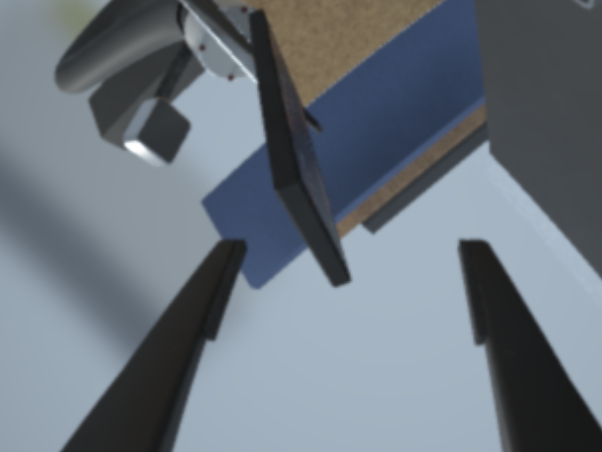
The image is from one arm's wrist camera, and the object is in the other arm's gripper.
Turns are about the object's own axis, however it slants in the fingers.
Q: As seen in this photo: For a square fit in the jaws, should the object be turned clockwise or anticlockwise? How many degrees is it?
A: Anticlockwise, 14.9°
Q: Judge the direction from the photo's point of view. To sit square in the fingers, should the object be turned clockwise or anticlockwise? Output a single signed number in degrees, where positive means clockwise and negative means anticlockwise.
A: -14.9
